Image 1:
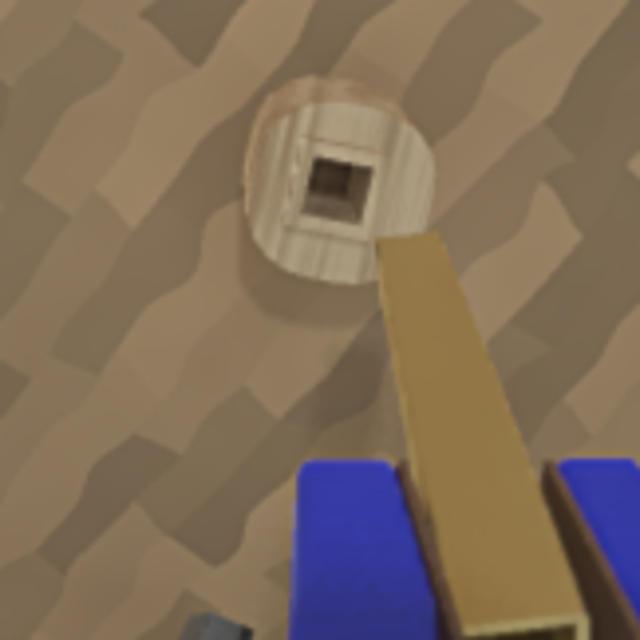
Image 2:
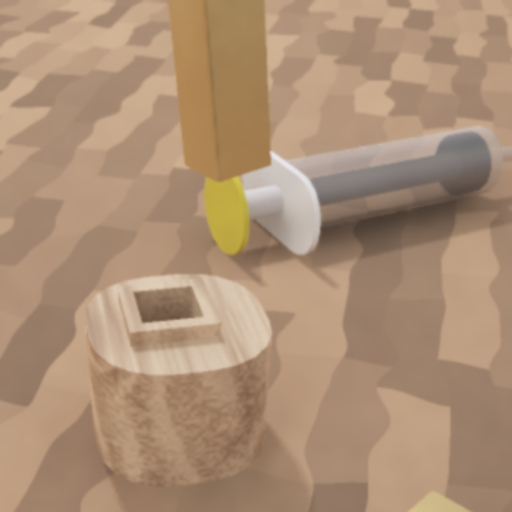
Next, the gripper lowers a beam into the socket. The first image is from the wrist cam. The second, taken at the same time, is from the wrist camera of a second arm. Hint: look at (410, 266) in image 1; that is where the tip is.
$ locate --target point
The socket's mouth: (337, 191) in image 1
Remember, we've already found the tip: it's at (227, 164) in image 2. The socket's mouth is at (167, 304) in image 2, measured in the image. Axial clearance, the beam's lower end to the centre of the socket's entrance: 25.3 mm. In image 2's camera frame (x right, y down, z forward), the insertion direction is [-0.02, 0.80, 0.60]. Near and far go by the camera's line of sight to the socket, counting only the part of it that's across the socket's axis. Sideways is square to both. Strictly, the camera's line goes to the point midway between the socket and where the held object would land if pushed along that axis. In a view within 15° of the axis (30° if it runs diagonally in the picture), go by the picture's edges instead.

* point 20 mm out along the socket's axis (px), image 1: (351, 227)
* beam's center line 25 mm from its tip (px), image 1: (425, 320)
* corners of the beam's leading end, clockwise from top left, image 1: (373, 238), (439, 230), (445, 294), (380, 302)
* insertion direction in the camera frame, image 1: [0.02, -0.40, 0.92]
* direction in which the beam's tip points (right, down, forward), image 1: [0.10, -0.35, 0.93]
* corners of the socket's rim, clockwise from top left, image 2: (132, 291), (191, 285), (204, 317), (142, 323)
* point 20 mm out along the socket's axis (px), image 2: (166, 194)
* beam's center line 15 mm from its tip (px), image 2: (220, 63)
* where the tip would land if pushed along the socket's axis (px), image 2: (223, 306)
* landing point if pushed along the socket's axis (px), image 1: (386, 216)

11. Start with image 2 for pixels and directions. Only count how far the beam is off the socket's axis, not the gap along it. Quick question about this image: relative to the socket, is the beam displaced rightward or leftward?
It's displaced rightward.

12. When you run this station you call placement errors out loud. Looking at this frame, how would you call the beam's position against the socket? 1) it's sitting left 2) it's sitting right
2

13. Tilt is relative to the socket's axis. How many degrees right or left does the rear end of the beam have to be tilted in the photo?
6° right.

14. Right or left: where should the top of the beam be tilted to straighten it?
right

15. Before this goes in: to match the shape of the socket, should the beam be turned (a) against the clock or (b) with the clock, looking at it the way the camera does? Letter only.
b

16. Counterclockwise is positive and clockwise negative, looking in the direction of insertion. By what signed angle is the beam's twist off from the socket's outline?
+20°

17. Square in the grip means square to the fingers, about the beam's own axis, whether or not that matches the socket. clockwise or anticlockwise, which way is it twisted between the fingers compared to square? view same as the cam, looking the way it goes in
anticlockwise

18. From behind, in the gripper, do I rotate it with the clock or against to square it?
with

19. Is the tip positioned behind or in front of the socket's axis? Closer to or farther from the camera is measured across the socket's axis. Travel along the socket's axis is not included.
in front

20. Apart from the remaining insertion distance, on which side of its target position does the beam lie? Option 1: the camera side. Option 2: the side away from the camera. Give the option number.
1

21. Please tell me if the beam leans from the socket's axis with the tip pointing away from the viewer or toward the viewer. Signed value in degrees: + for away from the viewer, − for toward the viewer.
-1

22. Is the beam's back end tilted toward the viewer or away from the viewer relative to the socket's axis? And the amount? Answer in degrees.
1° away
